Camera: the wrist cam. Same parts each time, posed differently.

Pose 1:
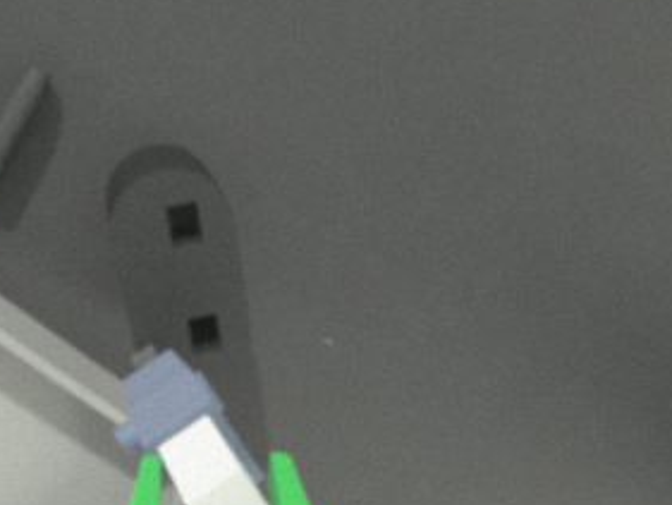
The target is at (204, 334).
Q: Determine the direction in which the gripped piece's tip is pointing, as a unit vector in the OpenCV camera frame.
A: [-0.27, -0.37, 0.89]

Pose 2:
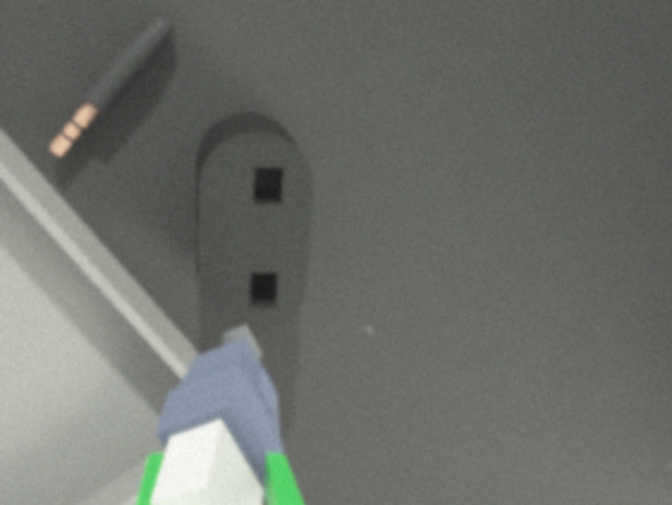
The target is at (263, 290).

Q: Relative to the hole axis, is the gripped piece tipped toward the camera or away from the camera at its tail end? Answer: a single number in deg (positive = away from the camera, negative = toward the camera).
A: +2

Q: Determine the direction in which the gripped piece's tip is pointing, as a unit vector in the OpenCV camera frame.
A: [0.16, -0.48, 0.86]

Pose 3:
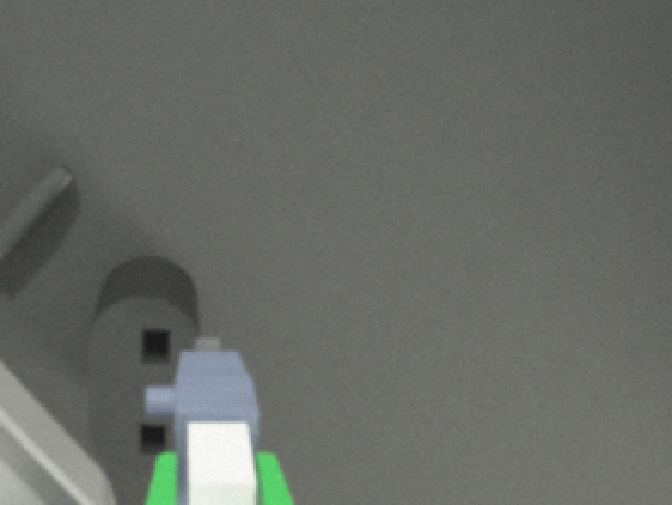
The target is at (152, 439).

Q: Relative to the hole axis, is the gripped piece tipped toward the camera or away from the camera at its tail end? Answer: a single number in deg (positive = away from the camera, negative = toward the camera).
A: -1

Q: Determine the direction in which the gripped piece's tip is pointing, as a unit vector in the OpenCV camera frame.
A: [-0.02, -0.42, 0.91]

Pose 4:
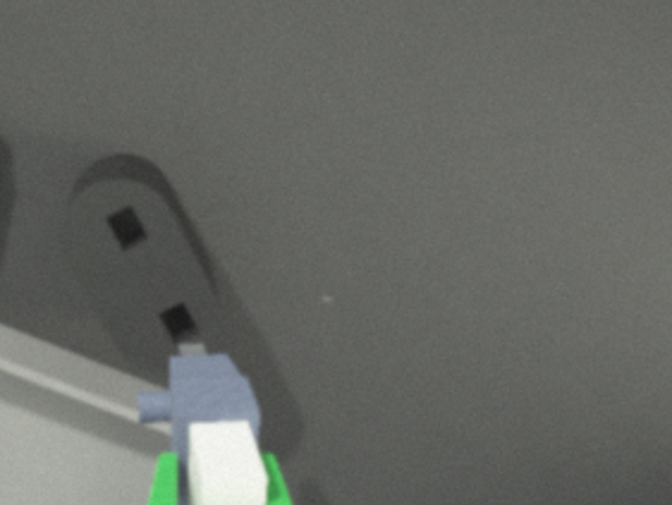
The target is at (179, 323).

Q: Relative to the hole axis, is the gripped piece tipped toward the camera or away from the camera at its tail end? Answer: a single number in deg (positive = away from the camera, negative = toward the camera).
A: -1

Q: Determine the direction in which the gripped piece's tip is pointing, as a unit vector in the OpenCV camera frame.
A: [-0.11, -0.39, 0.91]

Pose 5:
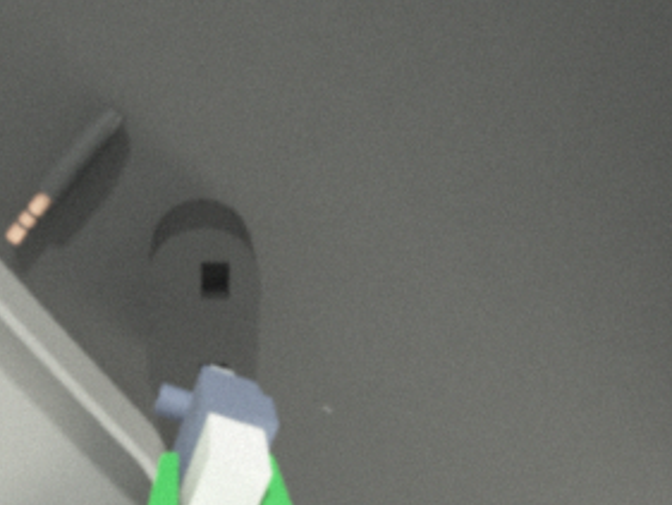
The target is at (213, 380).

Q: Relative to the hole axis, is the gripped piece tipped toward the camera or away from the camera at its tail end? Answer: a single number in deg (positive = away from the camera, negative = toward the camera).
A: -8

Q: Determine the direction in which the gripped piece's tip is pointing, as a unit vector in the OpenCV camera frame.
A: [0.01, -0.26, 0.96]

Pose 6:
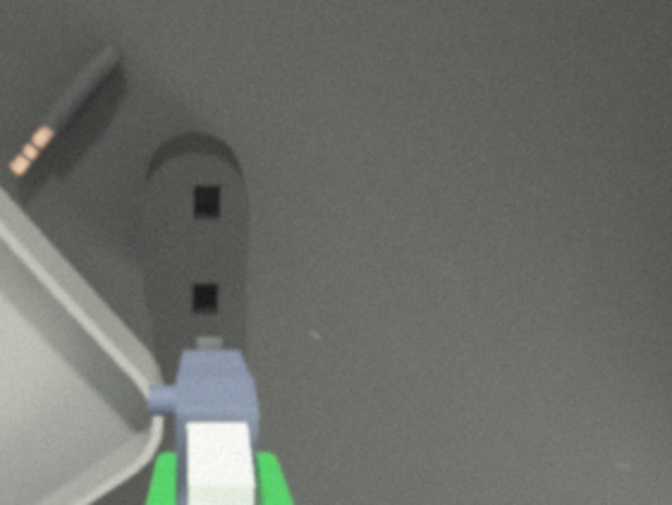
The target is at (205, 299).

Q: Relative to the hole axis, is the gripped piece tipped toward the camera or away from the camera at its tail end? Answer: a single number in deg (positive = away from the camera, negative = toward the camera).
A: 0

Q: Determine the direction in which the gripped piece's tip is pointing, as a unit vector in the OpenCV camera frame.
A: [-0.01, -0.43, 0.90]

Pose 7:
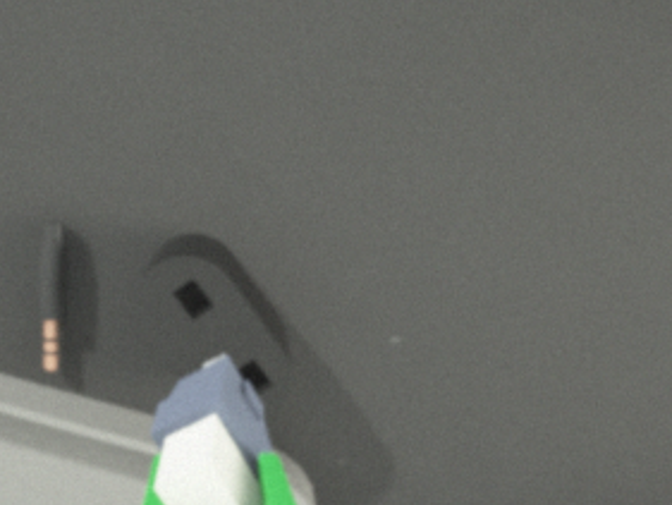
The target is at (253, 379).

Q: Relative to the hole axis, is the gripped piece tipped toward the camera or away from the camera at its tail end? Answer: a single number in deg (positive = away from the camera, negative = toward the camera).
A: 0

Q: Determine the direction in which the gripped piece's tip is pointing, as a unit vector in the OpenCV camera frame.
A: [0.07, -0.33, 0.94]

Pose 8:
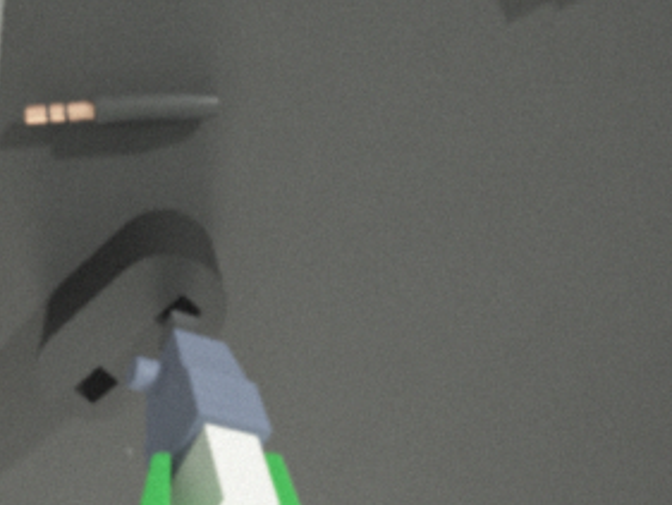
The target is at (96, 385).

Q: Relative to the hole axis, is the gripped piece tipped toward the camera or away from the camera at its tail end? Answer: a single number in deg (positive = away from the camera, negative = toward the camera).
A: +5

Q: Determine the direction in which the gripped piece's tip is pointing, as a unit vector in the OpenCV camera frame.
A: [-0.15, -0.56, 0.81]
